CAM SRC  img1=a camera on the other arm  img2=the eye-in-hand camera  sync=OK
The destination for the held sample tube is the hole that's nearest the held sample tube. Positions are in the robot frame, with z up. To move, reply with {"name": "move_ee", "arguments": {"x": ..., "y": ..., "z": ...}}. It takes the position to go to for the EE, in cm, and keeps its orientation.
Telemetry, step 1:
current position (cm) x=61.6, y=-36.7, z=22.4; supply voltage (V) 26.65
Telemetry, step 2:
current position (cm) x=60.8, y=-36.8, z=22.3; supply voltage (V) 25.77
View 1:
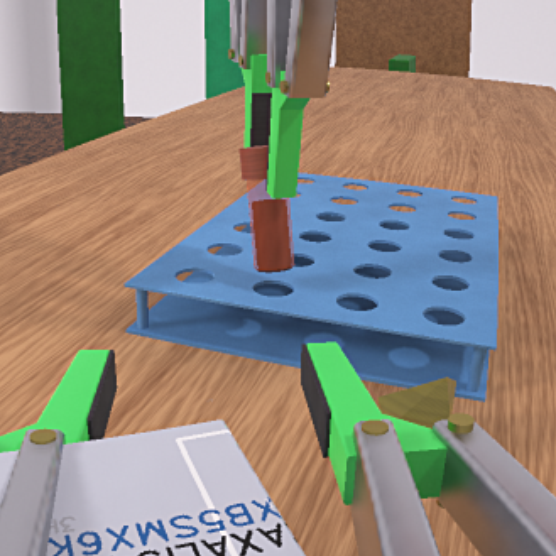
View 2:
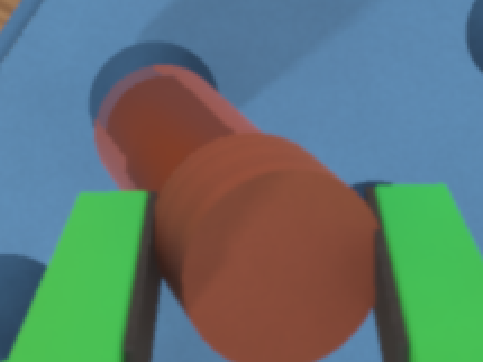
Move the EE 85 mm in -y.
{"name": "move_ee", "arguments": {"x": 60.8, "y": -45.3, "z": 22.3}}
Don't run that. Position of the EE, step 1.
x=61.6, y=-36.7, z=22.4
